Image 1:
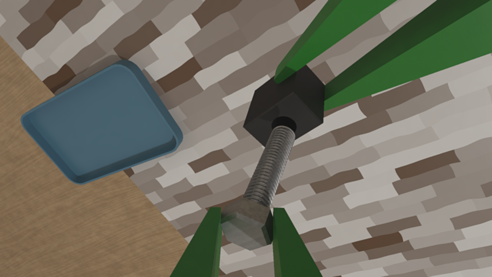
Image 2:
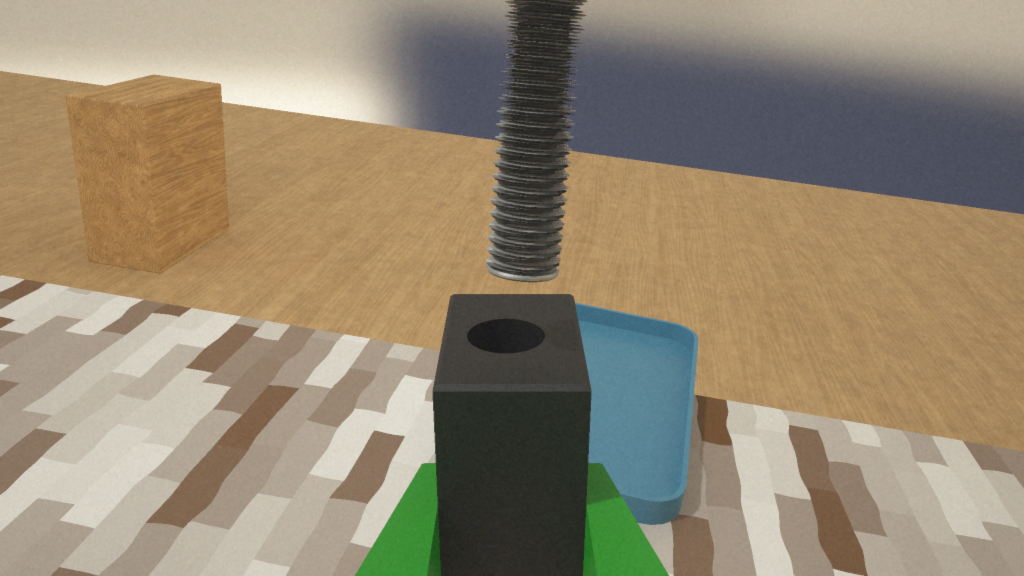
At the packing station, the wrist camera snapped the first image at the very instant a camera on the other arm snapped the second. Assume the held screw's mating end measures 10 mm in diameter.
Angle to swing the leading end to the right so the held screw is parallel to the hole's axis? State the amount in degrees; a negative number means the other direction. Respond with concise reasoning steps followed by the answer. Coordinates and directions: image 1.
Leading end at [283, 134]
50 mm back along its center line: [244, 232]
If it were straight, that would be at [265, 235]
The difference has a component of 21.8 px to the left
At about 3.28 px/mm, that's 21.8 / 3.28 = 6.6 mm
Its back end leans asin(6.6 / 50) = 8° that way, so its leading end points to the right
Final answer: -8
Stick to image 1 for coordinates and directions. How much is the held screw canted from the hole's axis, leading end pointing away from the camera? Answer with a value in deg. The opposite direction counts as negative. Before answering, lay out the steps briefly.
If it were straight, the held screw would be seen about 38° from end-on
It's seen about 40° from end-on
Its back end leans 40 - 38 = 2° further from the camera, so its leading end points nearer to the camera
Final answer: -2
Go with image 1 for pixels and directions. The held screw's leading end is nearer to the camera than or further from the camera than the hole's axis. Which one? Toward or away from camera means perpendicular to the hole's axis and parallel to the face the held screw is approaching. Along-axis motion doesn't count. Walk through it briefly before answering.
Image 1: leading end at [283, 134], hole at [283, 126]
Image 2: leading end at [522, 272], hole at [505, 335]
Let g be the gap along the axis, d the offset away from image 1's camera, and s the offset to the right in image 1
s ≈ 0.5 mm
In image 1 it looks 3.3 mm out along the axis: 0.6 g + 0.8 d = 3.3
In image 2 it looks 8.3 mm out along the axis: 0.9 g + 0.34 d - 0.29 s = 8.3
Solving: g = 10.9 mm, d = -4.1 mm
Final answer: Nearer
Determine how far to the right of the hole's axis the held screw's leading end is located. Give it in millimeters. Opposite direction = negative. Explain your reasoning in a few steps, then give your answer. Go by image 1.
Leading end at [283, 134], hole at [283, 126]
Gap along the axis ≈ 10.9 mm
Pushed straight in, it lands at [286, 119]
Its miss has a component of 1.3 px to the right
Scale that way ≈ 2.31 px/mm
Offset = 1.3 / 2.31 = 0.6 mm
Final answer: +0.6
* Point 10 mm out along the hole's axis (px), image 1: [281, 140]
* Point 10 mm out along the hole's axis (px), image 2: [505, 269]
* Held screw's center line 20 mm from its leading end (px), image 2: [536, 117]
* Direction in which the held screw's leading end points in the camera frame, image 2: [-0.08, 0.96, 0.28]
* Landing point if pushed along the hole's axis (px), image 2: [521, 346]
